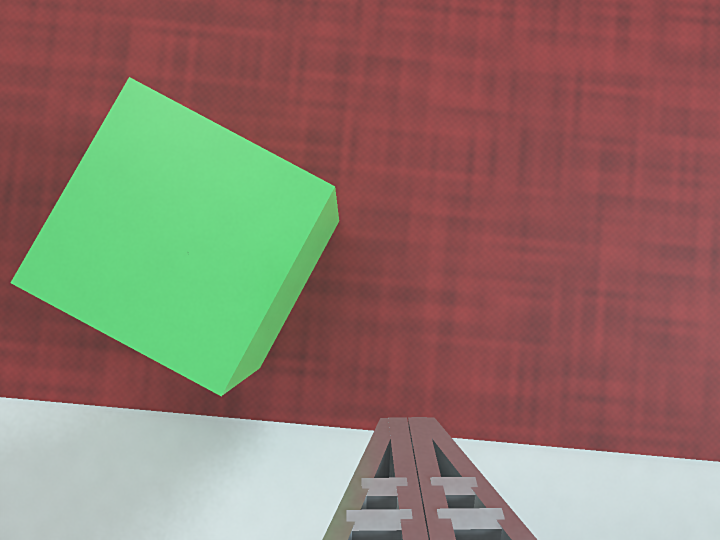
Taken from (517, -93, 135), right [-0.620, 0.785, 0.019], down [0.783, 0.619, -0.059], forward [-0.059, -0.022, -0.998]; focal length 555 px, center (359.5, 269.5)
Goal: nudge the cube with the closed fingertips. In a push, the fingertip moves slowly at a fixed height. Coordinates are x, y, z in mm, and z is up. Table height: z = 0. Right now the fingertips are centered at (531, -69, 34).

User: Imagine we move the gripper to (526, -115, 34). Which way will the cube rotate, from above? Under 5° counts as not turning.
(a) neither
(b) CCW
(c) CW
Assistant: a

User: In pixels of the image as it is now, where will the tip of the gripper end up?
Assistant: (218, 268)
